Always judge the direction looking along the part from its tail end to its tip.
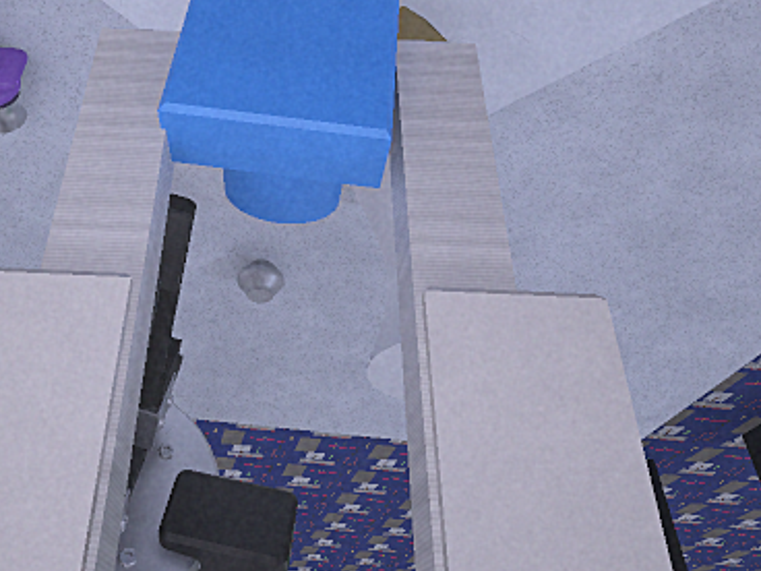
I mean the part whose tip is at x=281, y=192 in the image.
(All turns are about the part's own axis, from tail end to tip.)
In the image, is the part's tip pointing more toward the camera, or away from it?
Away
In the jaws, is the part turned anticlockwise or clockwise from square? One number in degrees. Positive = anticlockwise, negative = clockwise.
-6
